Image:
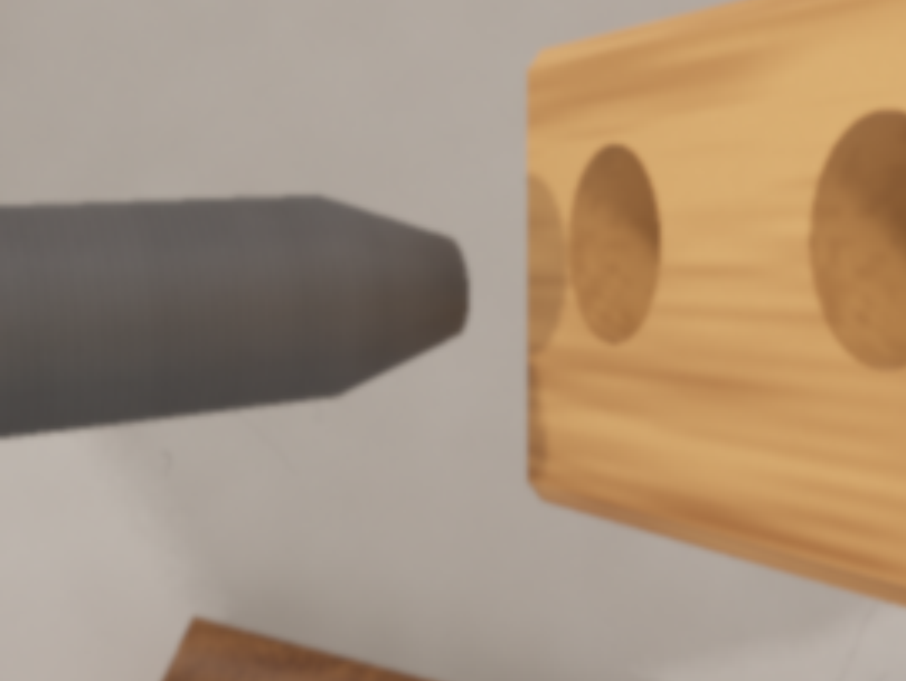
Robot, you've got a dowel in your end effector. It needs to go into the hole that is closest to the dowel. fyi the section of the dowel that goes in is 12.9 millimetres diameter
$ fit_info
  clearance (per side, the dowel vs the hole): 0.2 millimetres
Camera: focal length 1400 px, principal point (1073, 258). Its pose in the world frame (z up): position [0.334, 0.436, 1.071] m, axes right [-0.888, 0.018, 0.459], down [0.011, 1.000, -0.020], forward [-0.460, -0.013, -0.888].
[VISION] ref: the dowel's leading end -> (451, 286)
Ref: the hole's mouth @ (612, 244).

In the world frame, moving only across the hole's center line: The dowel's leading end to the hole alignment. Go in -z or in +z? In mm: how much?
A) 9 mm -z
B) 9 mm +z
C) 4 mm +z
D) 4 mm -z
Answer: B
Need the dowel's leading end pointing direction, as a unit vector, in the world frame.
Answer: [-0.96, -0.06, -0.26]
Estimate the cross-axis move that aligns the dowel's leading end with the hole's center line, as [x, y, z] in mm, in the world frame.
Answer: [-2.7, -2.6, 8.9]
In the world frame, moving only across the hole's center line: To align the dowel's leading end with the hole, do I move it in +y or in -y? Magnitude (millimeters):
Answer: -y, 3 mm
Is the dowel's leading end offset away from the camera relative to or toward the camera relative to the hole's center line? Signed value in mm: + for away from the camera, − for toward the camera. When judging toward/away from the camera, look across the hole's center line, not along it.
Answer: 9
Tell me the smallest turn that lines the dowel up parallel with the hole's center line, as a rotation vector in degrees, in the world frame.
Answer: [1, -1, -4]
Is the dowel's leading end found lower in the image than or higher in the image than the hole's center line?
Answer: lower
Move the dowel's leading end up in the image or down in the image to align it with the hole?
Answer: up
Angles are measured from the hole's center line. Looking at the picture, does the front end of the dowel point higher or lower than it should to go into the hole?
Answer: higher
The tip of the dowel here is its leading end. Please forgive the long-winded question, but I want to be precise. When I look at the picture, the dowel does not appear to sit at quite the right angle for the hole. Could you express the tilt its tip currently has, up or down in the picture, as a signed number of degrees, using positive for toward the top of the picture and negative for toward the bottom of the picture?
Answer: +4°
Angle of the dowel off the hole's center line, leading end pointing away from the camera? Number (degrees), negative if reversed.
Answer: -1
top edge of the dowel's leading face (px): (447, 236)
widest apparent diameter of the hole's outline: 201 px
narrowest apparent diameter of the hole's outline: 92 px
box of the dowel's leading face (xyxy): [433, 236, 470, 336]
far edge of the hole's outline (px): (568, 245)
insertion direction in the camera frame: [0.72, 0.00, 0.70]
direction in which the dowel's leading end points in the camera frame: [0.73, -0.07, 0.68]
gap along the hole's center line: 7 mm
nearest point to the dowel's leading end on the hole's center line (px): (507, 243)
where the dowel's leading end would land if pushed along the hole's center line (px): (551, 285)
